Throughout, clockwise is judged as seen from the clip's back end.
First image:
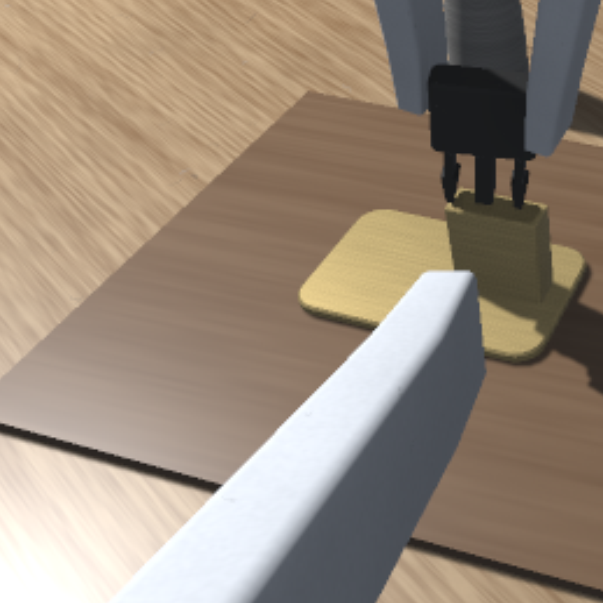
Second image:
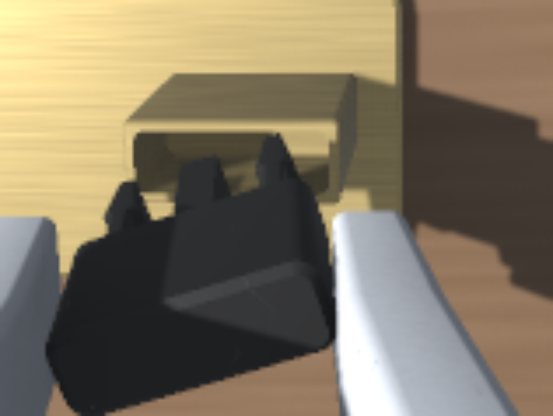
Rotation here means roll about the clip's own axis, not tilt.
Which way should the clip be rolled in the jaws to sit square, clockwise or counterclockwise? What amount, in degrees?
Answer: clockwise, 18 deg

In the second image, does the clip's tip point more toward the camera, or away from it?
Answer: away
